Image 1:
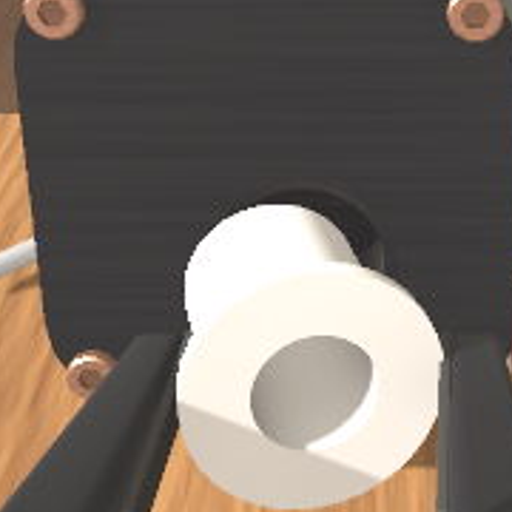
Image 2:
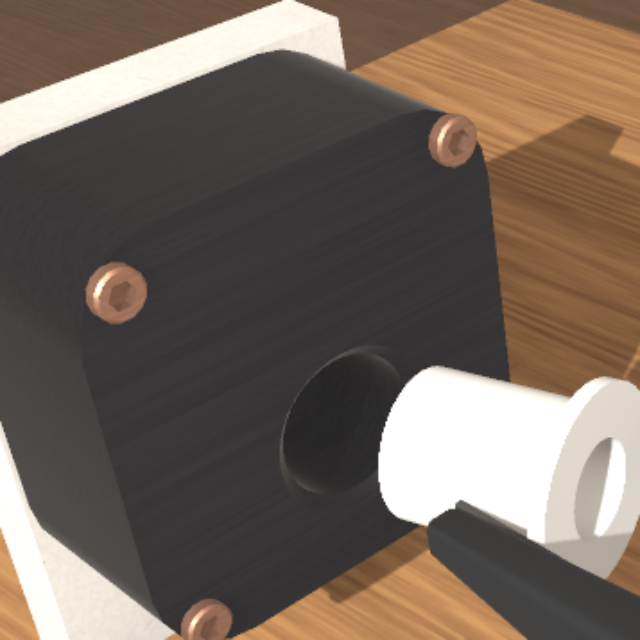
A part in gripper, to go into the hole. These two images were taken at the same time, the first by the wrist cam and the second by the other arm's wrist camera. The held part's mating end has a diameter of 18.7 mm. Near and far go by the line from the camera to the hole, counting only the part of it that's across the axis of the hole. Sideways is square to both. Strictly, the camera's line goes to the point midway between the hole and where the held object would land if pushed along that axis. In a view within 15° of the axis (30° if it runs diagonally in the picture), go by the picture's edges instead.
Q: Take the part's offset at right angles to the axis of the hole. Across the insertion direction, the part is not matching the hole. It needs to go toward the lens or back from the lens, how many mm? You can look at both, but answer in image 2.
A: Back from the lens, 6 mm.
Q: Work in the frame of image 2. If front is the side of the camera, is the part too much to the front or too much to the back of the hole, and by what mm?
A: Too much to the front, 6 mm.
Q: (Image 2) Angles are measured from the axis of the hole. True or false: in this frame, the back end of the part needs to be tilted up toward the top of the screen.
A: False
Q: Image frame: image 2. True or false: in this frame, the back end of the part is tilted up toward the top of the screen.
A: True
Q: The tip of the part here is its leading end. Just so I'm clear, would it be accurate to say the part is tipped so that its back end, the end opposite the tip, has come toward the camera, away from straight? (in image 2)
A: No
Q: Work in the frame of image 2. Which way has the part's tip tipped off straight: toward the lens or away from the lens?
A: Toward the lens, by 10°.
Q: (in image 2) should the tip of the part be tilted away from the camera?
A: yes
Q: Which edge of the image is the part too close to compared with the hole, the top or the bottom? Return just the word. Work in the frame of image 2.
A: top
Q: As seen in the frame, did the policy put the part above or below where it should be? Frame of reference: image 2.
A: Above
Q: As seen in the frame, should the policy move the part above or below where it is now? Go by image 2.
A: Below
